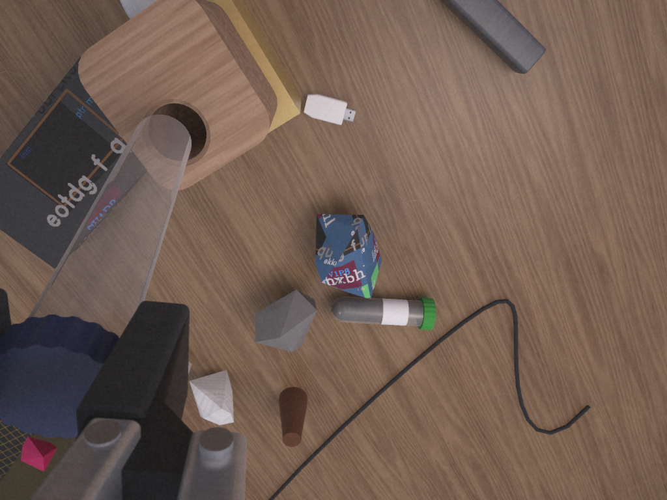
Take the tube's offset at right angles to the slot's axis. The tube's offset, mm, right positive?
-1.6 mm

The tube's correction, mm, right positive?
1.6 mm

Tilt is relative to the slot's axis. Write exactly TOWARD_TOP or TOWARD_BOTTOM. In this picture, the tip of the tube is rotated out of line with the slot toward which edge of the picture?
TOWARD_TOP

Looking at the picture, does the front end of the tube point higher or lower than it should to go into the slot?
higher

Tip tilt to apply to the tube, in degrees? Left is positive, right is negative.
-3°

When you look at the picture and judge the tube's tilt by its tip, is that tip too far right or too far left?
The tip is too far left.
